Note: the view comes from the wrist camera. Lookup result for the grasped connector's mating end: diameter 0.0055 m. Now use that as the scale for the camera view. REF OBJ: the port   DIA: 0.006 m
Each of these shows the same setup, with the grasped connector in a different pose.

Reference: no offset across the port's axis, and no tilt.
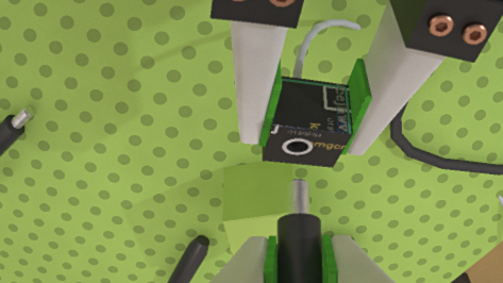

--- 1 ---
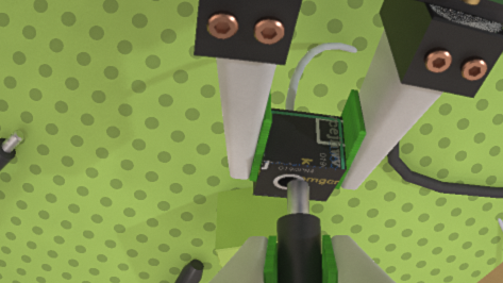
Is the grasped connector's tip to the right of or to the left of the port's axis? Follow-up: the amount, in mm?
2.2 mm right
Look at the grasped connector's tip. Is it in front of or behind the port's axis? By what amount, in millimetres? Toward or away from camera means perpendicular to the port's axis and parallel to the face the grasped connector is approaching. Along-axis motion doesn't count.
0.0 mm
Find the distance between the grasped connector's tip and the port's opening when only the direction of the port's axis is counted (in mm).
0.2

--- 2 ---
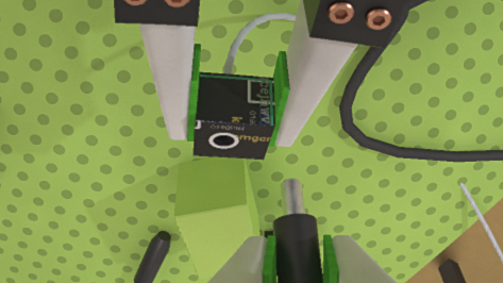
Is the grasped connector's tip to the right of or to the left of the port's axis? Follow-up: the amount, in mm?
17.4 mm right
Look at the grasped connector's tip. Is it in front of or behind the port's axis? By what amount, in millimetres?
2.5 mm in front
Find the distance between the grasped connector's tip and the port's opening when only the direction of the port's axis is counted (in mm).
13.9

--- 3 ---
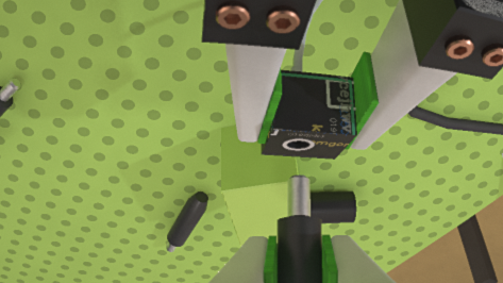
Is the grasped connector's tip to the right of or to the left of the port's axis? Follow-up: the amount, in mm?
0.1 mm left
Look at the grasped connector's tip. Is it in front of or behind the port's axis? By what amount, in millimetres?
0.1 mm in front
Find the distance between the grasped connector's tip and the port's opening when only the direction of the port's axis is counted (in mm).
8.6

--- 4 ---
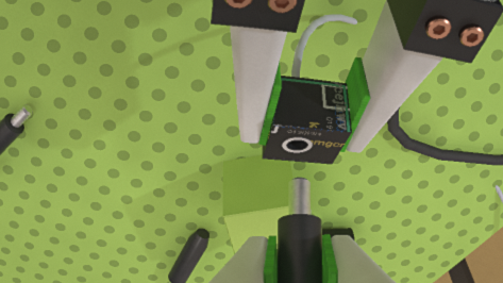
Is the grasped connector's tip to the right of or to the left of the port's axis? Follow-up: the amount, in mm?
0.2 mm right
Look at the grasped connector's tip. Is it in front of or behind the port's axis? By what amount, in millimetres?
3.0 mm in front
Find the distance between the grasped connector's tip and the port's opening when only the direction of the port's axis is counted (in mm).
12.0
